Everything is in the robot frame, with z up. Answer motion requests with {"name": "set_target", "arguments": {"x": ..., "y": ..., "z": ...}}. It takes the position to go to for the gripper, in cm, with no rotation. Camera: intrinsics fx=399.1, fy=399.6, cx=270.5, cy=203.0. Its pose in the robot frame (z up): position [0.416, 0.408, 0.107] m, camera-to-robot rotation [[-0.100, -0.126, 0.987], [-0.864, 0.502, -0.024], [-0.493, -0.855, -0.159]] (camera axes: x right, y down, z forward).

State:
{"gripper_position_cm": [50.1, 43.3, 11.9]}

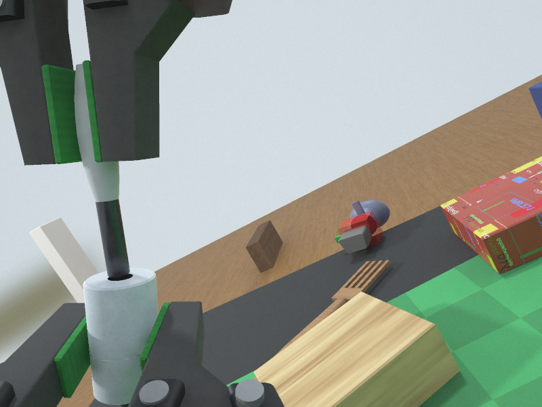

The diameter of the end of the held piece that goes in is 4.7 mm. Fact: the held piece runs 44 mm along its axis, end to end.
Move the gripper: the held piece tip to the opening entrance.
{"name": "set_target", "arguments": {"x": 49.9, "y": 43.3, "z": 11.8}}

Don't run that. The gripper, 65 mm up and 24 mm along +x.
{"name": "set_target", "arguments": {"x": 52.5, "y": 43.3, "z": 18.4}}
